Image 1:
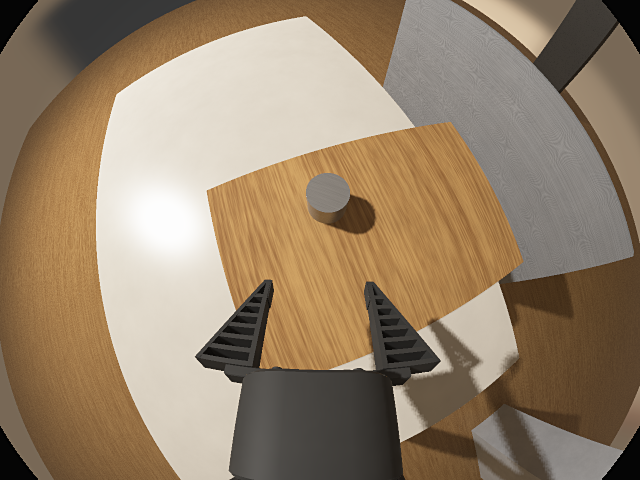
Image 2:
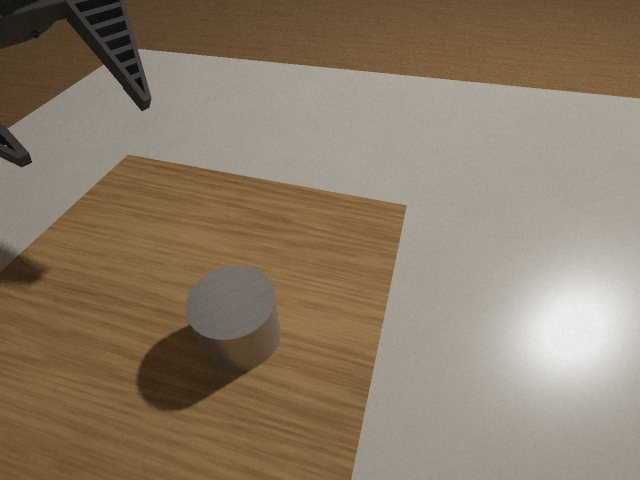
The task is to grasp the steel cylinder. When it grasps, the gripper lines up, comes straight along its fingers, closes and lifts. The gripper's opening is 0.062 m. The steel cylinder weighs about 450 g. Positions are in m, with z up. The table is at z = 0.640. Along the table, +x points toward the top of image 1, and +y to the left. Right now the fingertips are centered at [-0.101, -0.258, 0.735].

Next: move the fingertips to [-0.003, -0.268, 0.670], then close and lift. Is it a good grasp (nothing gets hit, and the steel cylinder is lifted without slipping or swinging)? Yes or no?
Yes

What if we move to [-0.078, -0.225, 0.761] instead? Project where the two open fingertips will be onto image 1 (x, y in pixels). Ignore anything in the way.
[214, 243] and [315, 246]

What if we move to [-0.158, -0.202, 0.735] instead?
[200, 357] and [282, 368]

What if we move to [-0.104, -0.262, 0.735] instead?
[278, 290] and [370, 291]

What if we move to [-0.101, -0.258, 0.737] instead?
[272, 284] and [365, 286]
